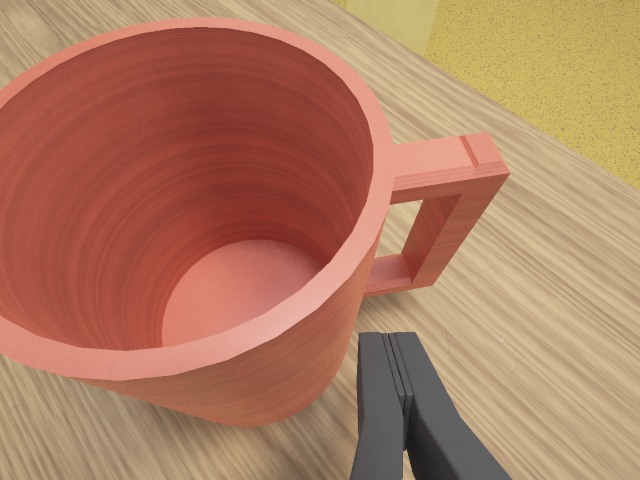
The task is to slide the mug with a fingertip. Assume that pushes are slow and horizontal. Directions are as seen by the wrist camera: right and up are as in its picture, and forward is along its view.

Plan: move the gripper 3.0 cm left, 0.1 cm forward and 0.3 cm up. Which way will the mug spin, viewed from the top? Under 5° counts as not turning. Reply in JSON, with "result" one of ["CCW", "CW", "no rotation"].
{"result": "CW"}
